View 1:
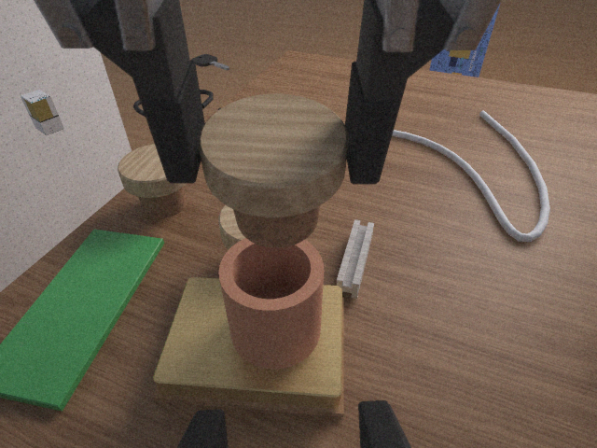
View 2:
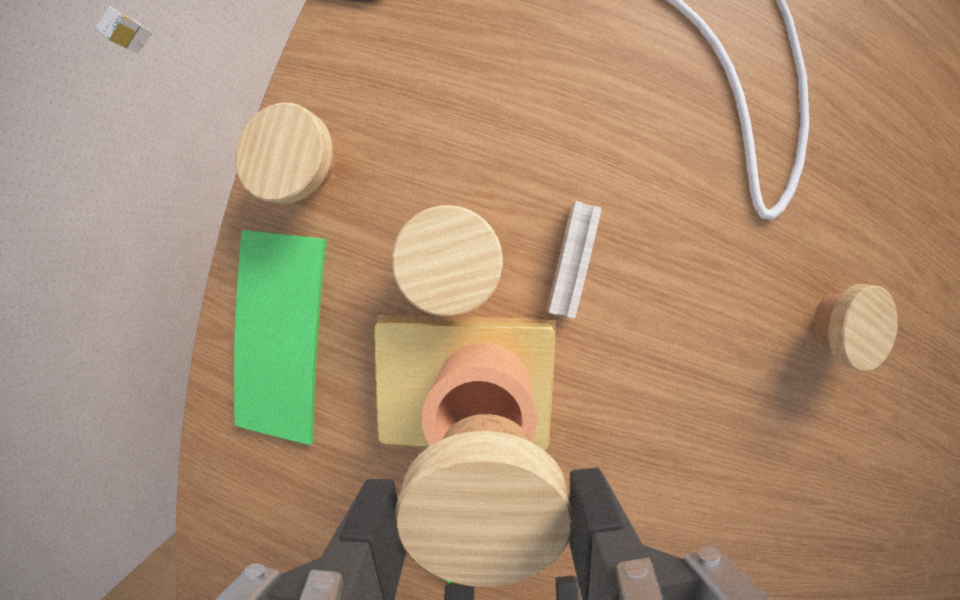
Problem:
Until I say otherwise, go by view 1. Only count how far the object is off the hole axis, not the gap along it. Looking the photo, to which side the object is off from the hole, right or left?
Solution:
Right

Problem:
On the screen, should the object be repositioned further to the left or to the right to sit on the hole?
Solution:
It should be repositioned further to the left.

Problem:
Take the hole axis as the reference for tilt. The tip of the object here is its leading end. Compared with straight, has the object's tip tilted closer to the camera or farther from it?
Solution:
Farther from the camera.

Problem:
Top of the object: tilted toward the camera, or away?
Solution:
Toward

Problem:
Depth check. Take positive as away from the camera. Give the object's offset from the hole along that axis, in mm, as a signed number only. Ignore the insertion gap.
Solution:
-0.8

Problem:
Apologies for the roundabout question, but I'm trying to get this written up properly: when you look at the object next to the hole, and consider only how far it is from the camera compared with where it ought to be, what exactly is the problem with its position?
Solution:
It's too close to the camera
